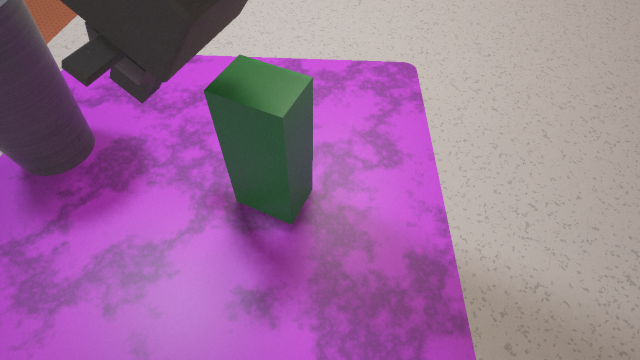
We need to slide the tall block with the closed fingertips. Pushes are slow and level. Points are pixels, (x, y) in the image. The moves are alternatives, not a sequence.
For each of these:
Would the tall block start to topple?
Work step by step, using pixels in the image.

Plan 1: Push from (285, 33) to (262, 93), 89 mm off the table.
Center of mass: (268, 149)
The push is 89 mm up, and the edge of the base is 19 mm past the center of mass.
Tipping takes table friction over about 0.2, and most tables have more.
Answer: Yes.

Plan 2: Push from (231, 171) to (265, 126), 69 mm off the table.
Center of mass: (268, 149)
The push is 69 mm up, and the edge of the base is 16 mm past the center of mass.
Tipping takes table friction over about 0.2, and most tables have more.
Answer: Yes.

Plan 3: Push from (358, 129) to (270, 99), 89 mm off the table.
Center of mass: (268, 149)
The push is 89 mm up, and the edge of the base is 21 mm past the center of mass.
Tipping takes table friction over about 0.2, and most tables have more.
Answer: Yes.
